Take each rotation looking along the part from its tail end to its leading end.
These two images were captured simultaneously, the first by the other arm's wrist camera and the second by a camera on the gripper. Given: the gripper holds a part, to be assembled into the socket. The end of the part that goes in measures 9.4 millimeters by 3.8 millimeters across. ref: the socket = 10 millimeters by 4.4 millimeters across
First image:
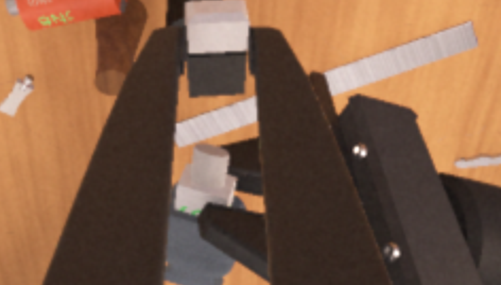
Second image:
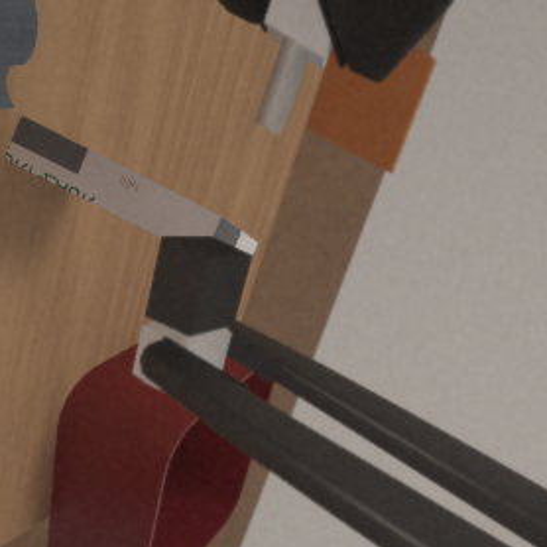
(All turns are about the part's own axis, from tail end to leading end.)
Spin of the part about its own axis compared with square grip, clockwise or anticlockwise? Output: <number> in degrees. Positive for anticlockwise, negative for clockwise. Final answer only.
22
